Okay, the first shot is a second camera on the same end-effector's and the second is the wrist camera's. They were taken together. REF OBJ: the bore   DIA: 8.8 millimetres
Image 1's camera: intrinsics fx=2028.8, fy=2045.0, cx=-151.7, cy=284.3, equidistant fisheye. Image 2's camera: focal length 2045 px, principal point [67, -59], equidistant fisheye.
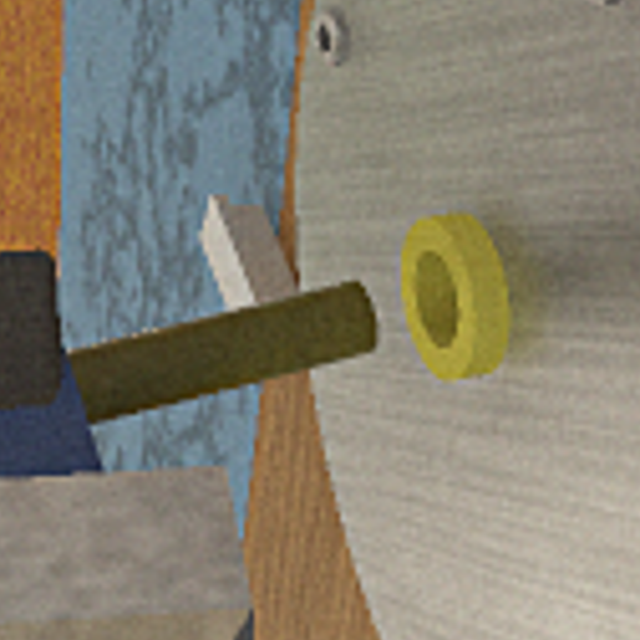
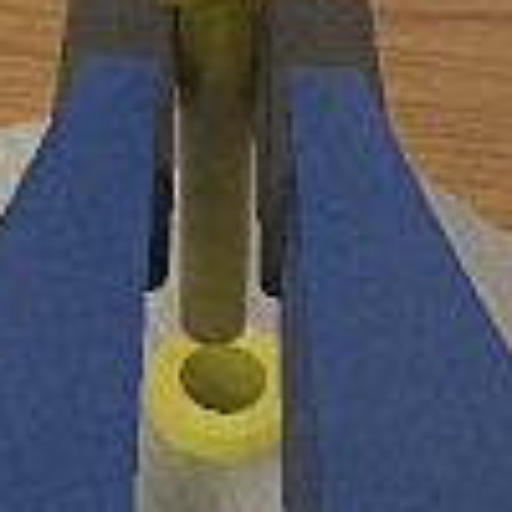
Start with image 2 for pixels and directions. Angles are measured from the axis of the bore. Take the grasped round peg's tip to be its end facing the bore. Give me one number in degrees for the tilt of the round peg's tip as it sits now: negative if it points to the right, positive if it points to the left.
-4.0°
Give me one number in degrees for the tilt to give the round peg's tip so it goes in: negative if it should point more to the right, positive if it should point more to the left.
+4.0°
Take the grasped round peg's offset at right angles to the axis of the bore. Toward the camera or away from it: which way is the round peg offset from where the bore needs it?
Away
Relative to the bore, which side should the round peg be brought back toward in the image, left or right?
Right
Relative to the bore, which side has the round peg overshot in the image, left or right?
Left
